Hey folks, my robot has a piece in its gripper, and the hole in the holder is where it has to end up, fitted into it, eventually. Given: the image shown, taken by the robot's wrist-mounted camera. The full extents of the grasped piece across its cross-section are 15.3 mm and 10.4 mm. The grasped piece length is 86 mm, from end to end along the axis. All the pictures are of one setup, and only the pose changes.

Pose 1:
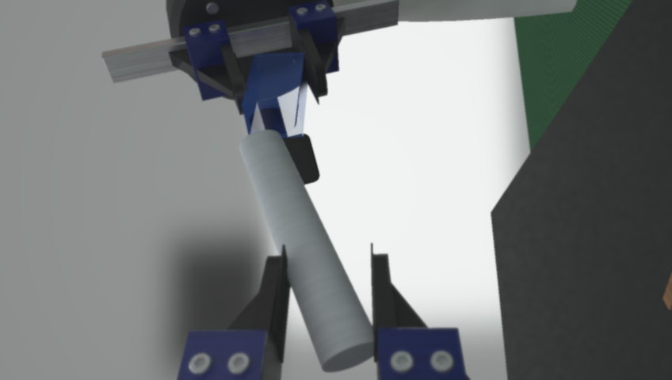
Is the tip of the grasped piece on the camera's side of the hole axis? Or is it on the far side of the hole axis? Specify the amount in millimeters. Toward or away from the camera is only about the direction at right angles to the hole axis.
1.1 mm to the far side
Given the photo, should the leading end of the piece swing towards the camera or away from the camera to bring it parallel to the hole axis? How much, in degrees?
6° towards
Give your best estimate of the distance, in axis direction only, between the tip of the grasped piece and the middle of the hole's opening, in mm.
11.5

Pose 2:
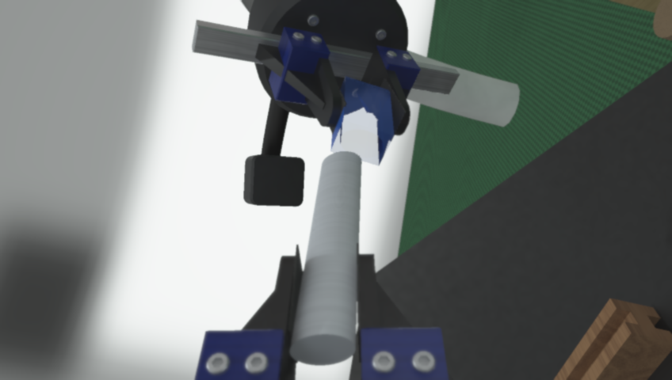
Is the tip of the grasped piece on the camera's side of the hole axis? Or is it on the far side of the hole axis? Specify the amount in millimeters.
1.0 mm to the far side
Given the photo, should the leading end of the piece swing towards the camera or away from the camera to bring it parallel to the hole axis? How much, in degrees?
7° towards
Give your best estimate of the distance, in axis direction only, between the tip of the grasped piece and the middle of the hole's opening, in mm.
11.7

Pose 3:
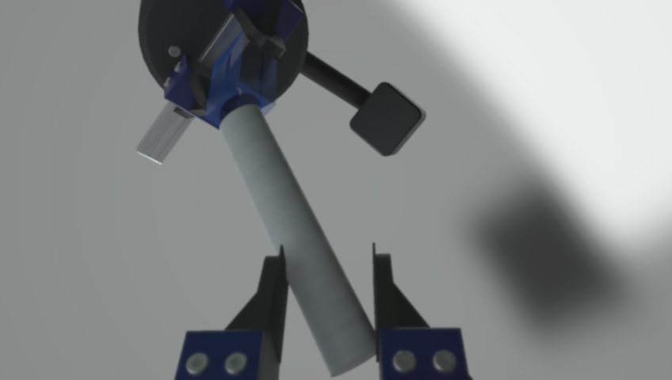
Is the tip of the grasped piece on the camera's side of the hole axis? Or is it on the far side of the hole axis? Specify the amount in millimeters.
4.6 mm to the camera's side
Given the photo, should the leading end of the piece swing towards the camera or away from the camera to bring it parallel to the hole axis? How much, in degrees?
6° away
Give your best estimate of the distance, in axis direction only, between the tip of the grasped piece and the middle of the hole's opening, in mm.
9.9

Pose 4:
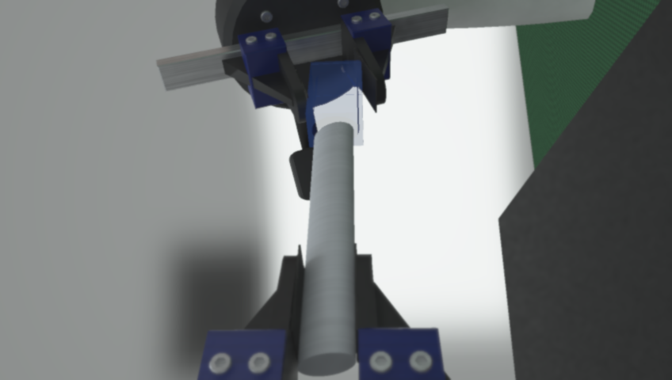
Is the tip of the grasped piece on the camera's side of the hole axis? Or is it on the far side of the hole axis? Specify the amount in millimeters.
1.8 mm to the camera's side
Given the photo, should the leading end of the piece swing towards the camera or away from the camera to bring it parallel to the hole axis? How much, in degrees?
0°
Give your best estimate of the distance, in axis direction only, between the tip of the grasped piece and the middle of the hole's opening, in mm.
5.2

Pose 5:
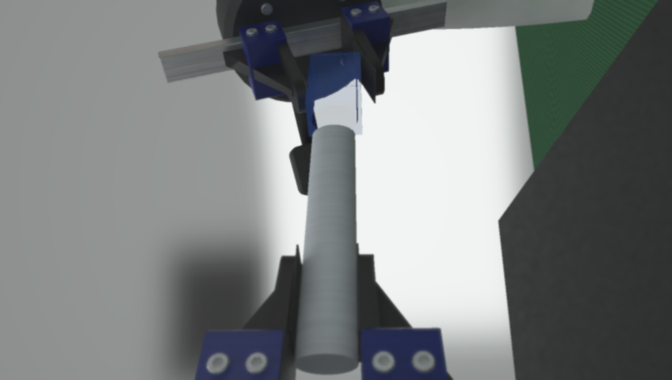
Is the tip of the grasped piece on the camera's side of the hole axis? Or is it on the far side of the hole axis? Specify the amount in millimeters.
0.0 mm
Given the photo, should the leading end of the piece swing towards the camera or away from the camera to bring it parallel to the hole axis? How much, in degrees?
0°
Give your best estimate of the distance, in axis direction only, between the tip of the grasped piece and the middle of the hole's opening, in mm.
10.1

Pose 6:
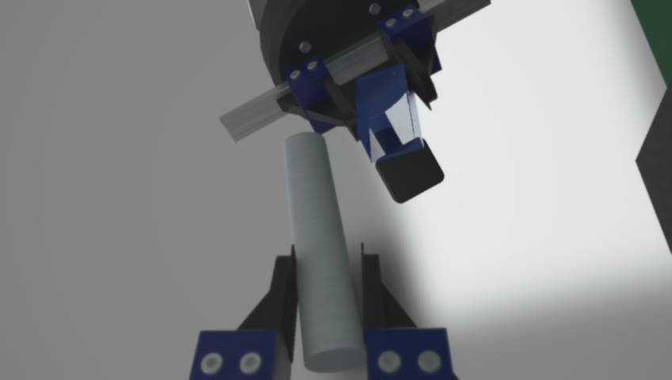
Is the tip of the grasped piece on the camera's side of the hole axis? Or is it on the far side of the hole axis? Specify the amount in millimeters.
1.3 mm to the camera's side
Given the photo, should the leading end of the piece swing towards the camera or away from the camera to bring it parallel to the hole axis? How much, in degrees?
4° towards
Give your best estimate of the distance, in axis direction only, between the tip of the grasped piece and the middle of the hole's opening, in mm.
2.6
